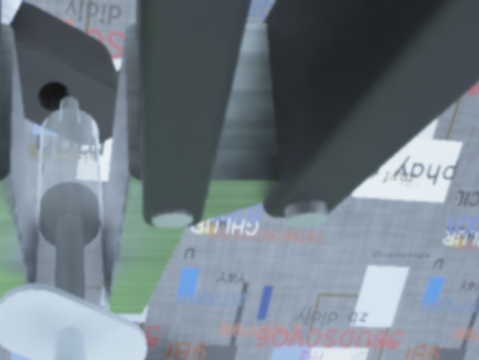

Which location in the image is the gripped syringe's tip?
(69, 104)
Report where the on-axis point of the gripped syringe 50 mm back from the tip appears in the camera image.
(69, 226)
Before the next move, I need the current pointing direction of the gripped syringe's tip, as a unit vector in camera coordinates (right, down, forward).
[-0.02, -0.63, 0.77]
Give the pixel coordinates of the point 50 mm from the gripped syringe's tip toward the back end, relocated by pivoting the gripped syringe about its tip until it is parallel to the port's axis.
(96, 223)
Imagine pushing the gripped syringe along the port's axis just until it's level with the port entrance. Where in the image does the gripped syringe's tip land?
(66, 90)
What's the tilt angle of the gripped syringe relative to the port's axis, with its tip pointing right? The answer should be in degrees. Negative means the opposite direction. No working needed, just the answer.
+6
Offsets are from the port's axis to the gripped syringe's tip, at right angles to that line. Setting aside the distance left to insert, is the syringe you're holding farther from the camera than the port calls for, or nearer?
Nearer
